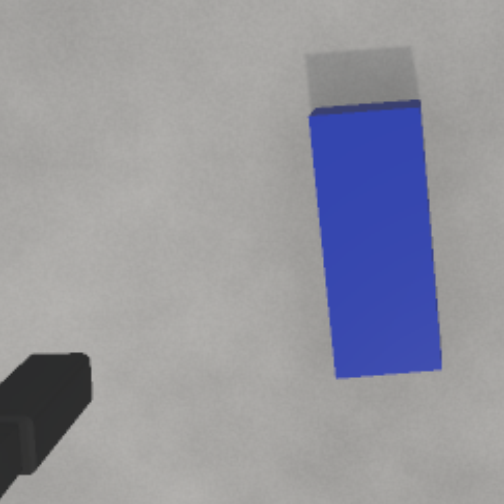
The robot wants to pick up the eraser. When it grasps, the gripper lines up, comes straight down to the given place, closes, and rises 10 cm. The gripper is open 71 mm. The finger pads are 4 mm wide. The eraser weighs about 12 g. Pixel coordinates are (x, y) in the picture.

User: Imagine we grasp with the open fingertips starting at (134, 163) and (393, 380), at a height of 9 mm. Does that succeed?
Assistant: No.
